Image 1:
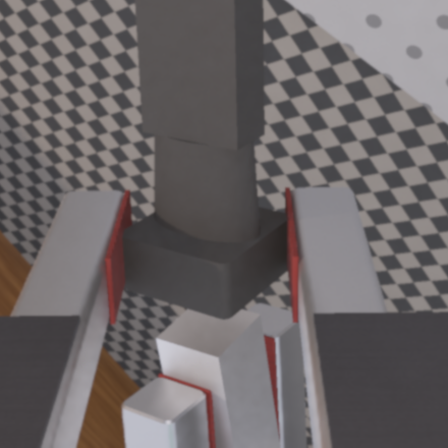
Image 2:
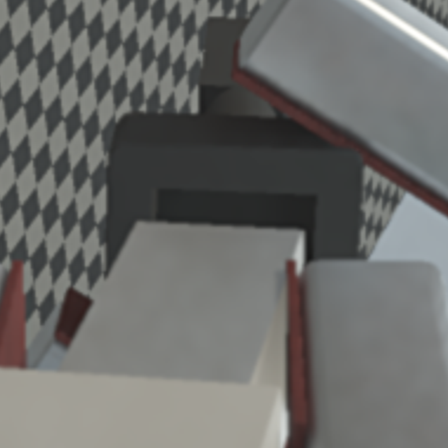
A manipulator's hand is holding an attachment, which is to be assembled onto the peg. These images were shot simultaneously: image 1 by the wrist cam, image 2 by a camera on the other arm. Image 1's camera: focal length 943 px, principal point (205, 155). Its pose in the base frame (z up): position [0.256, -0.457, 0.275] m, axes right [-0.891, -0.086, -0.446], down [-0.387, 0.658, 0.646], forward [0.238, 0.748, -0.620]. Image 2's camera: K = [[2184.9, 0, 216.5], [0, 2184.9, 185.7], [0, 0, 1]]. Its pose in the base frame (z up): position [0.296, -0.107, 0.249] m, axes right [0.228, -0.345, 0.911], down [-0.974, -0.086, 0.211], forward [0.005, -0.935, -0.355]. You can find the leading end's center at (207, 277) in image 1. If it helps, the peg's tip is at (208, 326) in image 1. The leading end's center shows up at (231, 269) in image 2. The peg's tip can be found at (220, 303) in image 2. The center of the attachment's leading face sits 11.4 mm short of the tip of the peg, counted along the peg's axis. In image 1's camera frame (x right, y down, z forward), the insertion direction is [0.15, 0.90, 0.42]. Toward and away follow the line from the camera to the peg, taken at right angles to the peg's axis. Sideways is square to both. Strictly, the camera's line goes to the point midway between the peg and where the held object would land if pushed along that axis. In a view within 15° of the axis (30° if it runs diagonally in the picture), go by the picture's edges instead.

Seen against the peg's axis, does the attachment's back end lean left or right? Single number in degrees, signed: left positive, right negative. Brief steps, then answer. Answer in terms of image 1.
Leading end at (207, 277)
50 mm back along its center line: (199, 22)
If it were straight, that would be at (164, 31)
The difference has a component of 35.9 px right
At about 5.77 px/mm, that's 35.9 / 5.77 = 6.2 mm
Its back end leans asin(6.2 / 50) = 7° that way, so its leading end points left
Answer: -7
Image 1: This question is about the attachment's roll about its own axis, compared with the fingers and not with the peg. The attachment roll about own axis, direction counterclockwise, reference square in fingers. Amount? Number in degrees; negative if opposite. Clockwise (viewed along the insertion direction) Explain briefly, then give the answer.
Across its leading end, its midline runs from (156, 263) to (262, 293)
Square in the fingers, that would run from (144, 278) to (271, 276)
So it's rolled about 31° clockwise
Answer: -31
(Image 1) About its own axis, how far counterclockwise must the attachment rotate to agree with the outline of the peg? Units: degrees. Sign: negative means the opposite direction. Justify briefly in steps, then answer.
Across its leading end, its midline runs from (156, 263) to (262, 293)
Matched to the peg, that would run from (158, 262) to (261, 294)
So it's rolled about 2° counterclockwise
Answer: -2
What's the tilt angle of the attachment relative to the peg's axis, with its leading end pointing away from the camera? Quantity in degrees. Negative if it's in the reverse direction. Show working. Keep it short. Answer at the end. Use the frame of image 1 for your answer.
If it were straight, the attachment would be seen about 58° from end-on
It's seen about 62° from end-on
Its back end leans 62 - 58 = 4° away from the camera, so its leading end points toward the camera
Answer: -4
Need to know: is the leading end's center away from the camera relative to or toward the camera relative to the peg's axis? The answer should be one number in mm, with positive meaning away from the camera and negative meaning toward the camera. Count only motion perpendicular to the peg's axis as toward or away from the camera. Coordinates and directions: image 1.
-0.4
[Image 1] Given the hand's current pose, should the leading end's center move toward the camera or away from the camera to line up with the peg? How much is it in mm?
away, 0.4 mm
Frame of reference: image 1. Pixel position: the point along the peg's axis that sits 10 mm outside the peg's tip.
(200, 284)
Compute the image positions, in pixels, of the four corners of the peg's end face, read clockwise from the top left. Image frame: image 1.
(156, 338), (199, 297), (260, 314), (218, 357)
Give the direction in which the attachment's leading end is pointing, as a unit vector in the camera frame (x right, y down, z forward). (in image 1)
[0.03, 0.94, 0.35]
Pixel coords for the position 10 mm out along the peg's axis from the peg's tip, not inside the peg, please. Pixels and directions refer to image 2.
(236, 261)
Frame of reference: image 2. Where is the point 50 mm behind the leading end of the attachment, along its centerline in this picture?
(242, 125)
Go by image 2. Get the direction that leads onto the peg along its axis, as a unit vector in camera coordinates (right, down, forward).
[-0.16, 0.35, -0.92]
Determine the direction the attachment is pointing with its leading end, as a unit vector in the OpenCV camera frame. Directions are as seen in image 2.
[-0.03, 0.30, -0.95]
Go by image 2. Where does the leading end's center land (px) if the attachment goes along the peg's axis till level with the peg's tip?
(212, 316)
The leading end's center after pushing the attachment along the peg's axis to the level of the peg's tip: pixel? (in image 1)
(216, 325)
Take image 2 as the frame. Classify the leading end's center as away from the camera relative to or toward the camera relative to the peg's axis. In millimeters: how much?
away, 1.6 mm
